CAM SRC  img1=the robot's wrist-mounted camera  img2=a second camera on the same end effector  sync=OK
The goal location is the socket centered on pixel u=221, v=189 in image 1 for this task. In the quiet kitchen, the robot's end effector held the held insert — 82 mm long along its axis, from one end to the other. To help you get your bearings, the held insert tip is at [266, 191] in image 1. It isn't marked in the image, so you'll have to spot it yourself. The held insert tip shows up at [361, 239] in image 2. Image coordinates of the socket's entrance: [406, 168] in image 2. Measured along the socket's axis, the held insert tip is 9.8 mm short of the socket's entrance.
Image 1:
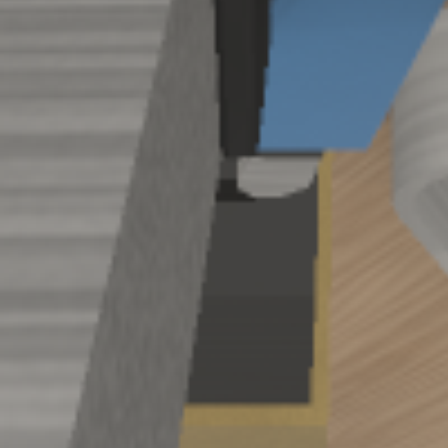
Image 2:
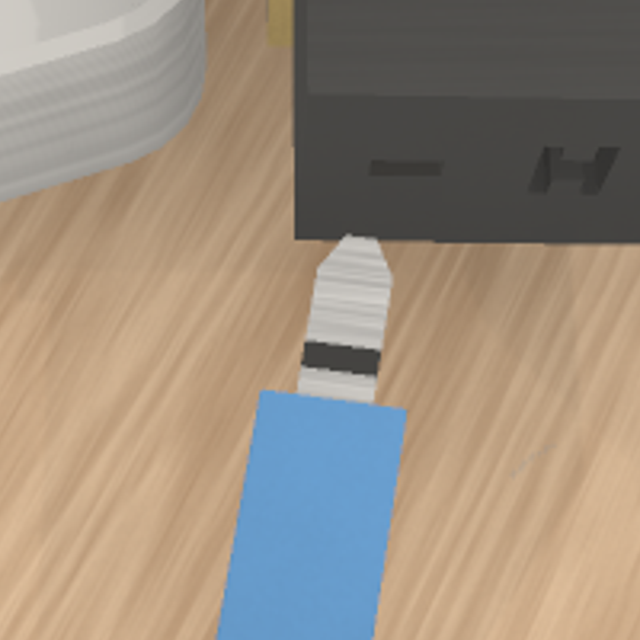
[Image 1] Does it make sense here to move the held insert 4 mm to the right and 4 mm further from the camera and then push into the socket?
Not yet. That move goes the wrong way. Tilt the held insert's back end 9.3° to the left, pivoting on its tip. Twist it 3.1° clockwise, as seen from its back end. Move the held insert 4 mm to the left and 4 mm further from the camera. Then push it straight in.
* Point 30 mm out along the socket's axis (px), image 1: [210, 59]
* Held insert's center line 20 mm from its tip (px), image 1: [302, 105]
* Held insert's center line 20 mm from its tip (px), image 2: [326, 447]
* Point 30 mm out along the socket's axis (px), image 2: [414, 470]
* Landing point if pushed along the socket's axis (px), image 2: [359, 141]
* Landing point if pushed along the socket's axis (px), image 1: [267, 228]
